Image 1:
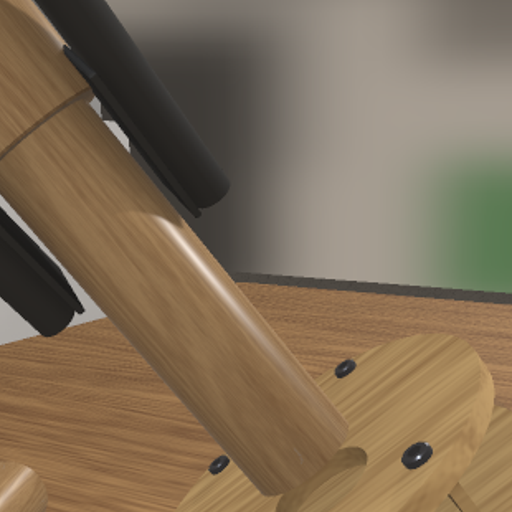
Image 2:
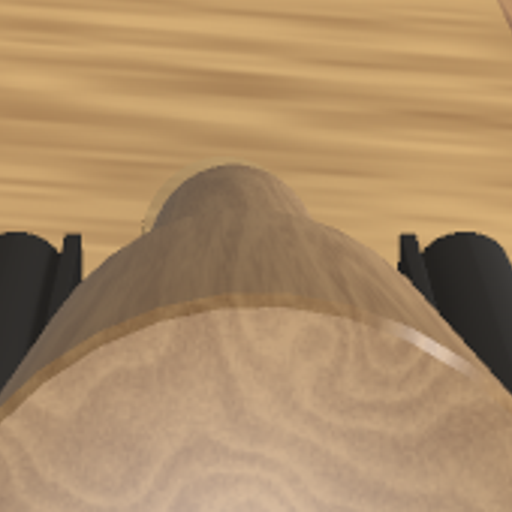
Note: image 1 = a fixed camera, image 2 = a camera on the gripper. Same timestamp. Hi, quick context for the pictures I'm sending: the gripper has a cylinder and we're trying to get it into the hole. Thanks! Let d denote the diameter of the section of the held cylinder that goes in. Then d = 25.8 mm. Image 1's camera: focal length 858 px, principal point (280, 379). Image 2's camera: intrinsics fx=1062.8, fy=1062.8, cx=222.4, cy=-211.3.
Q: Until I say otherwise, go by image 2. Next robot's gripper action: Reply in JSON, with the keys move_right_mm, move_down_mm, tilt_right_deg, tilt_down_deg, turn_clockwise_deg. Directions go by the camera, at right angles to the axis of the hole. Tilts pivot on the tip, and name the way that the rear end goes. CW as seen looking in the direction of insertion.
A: {"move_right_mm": -1.4, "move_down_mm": 0.1, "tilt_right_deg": 1, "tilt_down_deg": 2, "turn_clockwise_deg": 0}
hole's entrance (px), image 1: (320, 486)
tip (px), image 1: (303, 456)
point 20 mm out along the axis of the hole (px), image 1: (268, 423)
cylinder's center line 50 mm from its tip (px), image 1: (162, 289)
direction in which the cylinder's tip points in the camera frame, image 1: [0.61, 0.74, 0.26]
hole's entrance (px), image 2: (223, 244)
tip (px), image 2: (233, 254)
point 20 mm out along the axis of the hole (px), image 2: (226, 271)
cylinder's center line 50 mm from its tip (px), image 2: (238, 332)
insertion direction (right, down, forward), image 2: [-0.02, 0.23, 0.97]
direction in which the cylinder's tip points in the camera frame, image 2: [0.00, 0.26, 0.97]
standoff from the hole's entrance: 8.3 mm
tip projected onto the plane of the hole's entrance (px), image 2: (232, 243)
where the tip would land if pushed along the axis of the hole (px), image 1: (324, 482)
